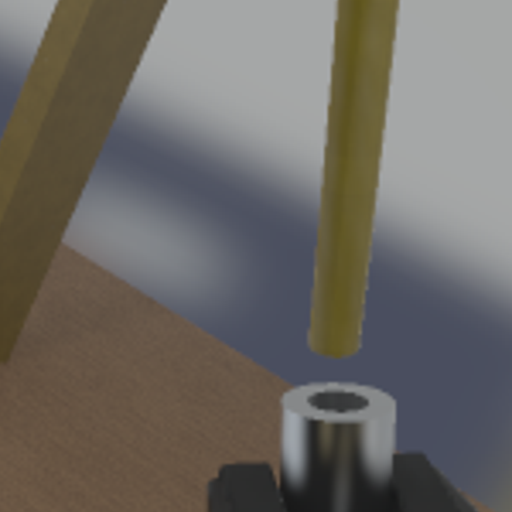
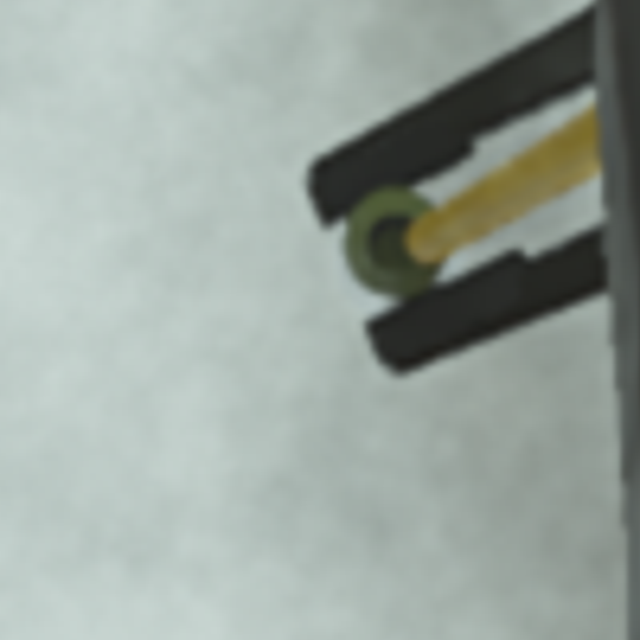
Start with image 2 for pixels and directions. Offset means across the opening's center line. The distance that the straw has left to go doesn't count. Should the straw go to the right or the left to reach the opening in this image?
The left
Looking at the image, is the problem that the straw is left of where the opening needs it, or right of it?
It's right of it.
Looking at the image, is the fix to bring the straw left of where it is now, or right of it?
The fix is to bring it left.
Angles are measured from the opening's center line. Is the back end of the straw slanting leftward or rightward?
It slants rightward.
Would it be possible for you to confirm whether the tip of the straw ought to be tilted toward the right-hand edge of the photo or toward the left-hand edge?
It ought to be tilted toward the right-hand edge.
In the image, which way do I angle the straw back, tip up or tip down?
Tip up
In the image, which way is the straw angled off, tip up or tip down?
Tip down
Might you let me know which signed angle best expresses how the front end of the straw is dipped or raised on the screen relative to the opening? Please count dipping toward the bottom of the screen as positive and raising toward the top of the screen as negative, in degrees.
+6°
